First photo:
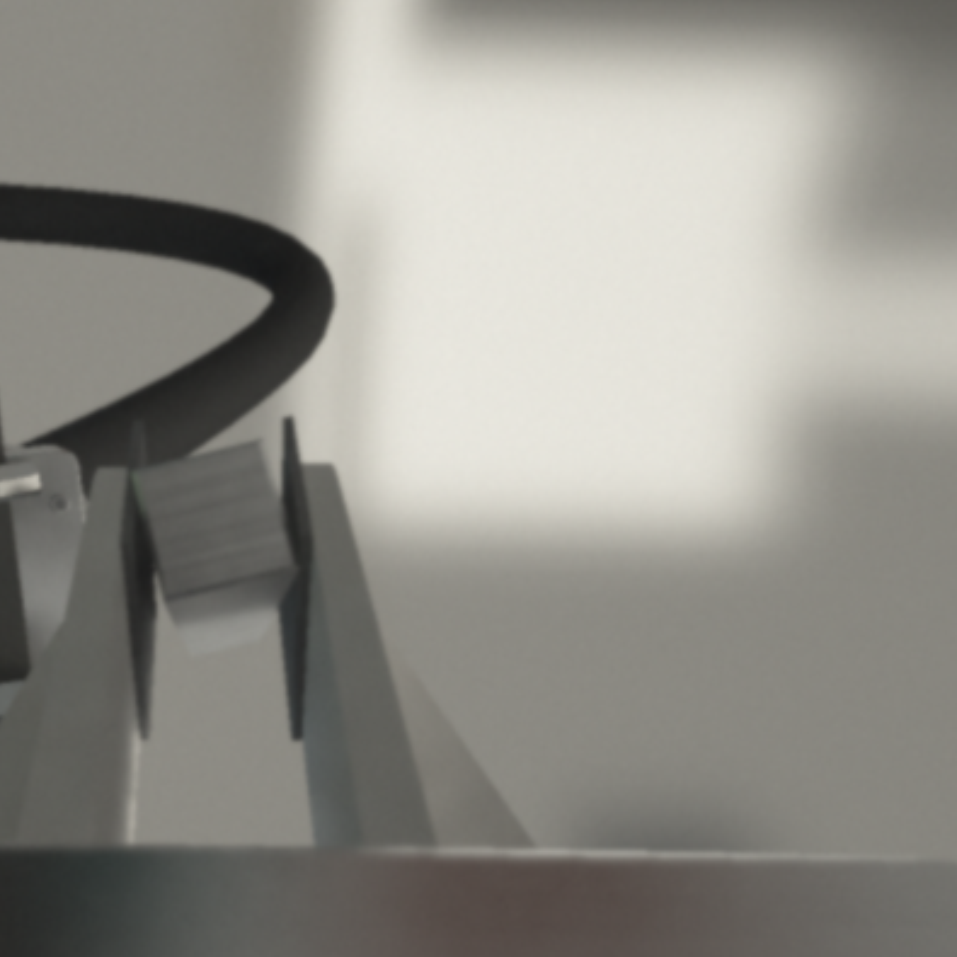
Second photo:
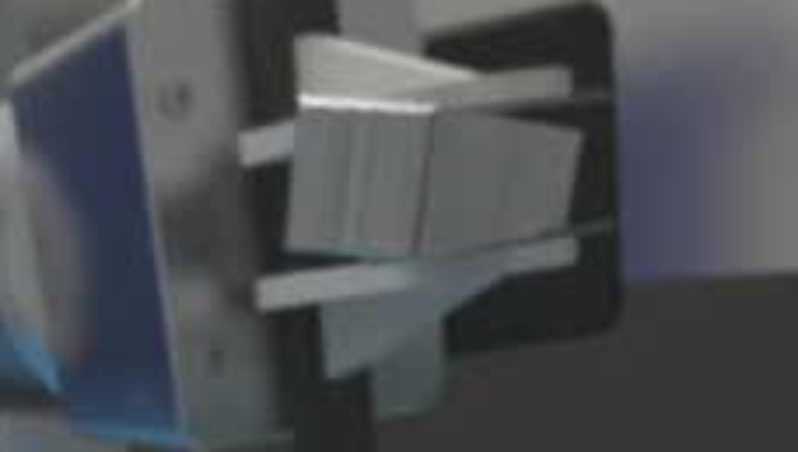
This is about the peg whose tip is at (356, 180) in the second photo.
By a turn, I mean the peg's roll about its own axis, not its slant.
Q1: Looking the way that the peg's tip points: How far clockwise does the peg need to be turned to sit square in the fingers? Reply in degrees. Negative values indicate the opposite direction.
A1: 13
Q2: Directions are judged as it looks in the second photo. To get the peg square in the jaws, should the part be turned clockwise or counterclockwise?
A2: Counterclockwise
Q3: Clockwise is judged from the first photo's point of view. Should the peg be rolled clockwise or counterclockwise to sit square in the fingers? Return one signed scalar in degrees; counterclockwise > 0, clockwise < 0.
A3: -13
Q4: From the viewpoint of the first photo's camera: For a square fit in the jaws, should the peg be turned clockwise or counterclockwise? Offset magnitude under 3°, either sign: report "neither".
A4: Clockwise
